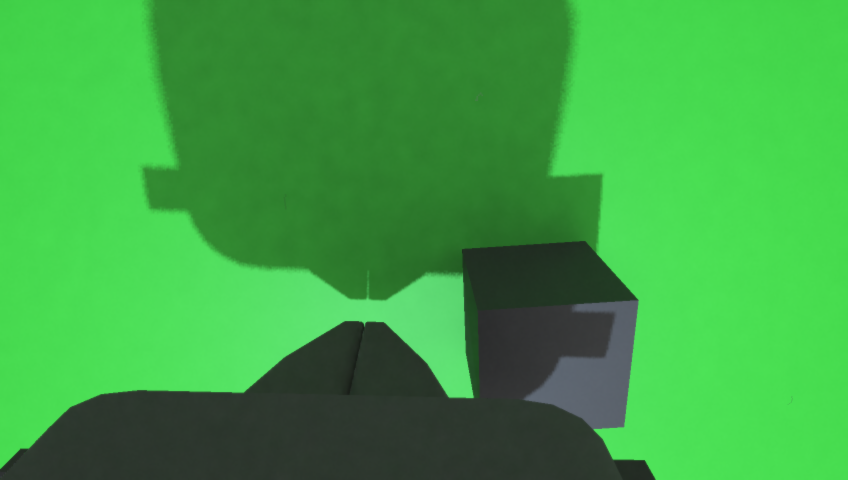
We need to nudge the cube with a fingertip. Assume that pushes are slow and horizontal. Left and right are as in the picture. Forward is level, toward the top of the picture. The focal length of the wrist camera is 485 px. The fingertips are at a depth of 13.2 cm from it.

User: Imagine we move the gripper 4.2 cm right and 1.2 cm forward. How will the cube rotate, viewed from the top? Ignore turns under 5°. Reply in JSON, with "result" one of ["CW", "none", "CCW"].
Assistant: {"result": "CW"}
